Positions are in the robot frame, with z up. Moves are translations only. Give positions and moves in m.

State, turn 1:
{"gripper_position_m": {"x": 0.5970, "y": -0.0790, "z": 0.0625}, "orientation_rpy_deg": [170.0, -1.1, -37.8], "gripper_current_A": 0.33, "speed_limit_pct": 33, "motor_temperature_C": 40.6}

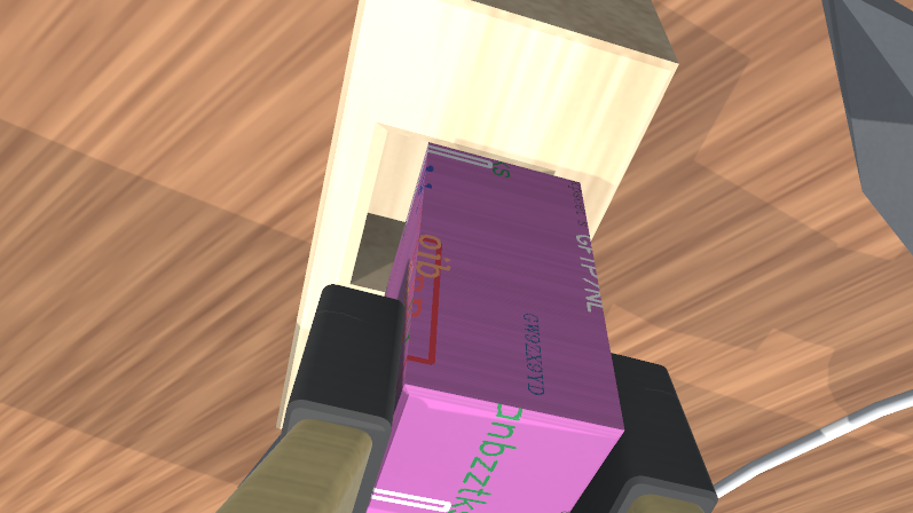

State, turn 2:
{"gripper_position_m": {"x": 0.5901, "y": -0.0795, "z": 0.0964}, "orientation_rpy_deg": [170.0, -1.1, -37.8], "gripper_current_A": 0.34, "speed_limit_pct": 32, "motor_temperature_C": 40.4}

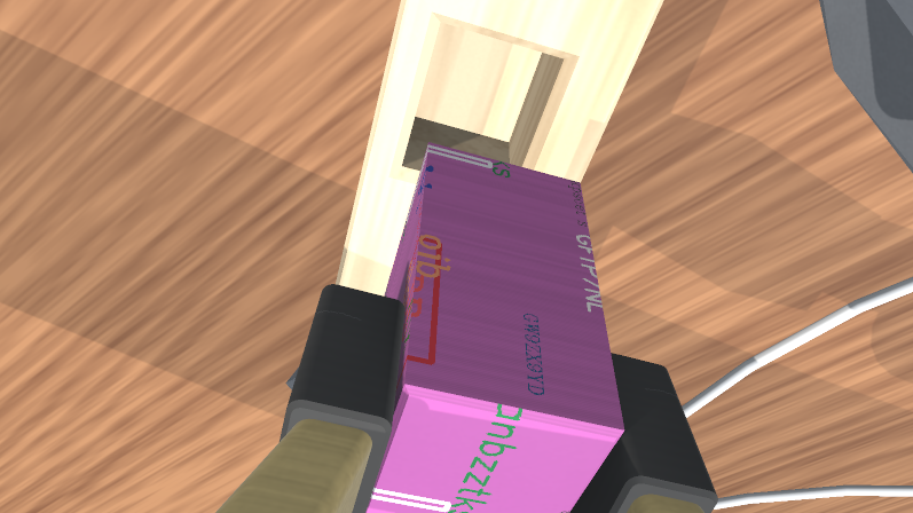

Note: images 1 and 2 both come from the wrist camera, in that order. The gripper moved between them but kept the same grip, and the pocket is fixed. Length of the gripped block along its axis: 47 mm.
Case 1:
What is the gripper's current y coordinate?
-0.0795
